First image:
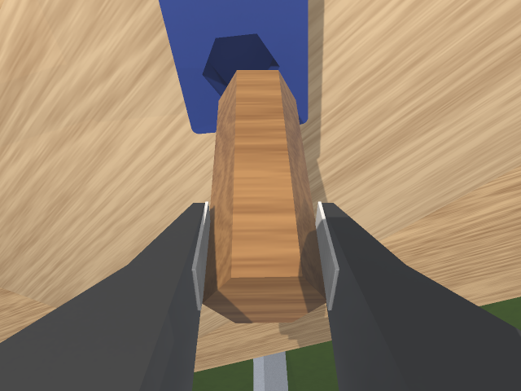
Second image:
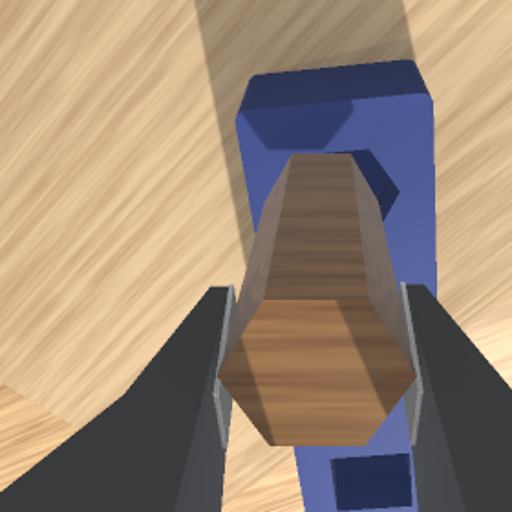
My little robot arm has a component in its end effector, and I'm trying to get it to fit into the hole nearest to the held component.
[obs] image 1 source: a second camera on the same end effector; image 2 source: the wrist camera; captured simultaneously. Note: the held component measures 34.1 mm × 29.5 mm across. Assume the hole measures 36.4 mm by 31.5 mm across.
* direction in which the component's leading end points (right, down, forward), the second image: [0.00, -0.40, 0.92]
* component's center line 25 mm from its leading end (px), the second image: [320, 232]

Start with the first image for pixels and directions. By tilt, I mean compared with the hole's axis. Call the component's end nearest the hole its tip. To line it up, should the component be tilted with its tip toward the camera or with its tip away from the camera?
Tilt it 7° with its tip away from the camera.

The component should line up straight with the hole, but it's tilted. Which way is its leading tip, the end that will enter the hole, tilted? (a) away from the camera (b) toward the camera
b

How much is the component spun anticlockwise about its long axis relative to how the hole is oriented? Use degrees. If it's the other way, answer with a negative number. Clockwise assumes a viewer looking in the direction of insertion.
-6

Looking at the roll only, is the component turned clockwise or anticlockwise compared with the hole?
clockwise
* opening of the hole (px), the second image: [344, 196]

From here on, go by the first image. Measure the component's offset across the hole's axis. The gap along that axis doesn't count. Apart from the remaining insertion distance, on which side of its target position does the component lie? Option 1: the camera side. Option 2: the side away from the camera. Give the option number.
2

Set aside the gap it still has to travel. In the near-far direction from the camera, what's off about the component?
It's too far from the camera.
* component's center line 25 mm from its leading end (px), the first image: [258, 137]
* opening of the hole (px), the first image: [240, 70]
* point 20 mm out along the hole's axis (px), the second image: [346, 225]

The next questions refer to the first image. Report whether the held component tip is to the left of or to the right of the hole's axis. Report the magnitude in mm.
7.4 mm right

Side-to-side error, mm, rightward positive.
7.4 mm
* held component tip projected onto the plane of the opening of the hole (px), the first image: [256, 83]
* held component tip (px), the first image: [257, 100]
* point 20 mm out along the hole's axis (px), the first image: [240, 90]
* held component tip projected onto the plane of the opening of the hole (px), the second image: [321, 178]
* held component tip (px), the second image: [321, 202]
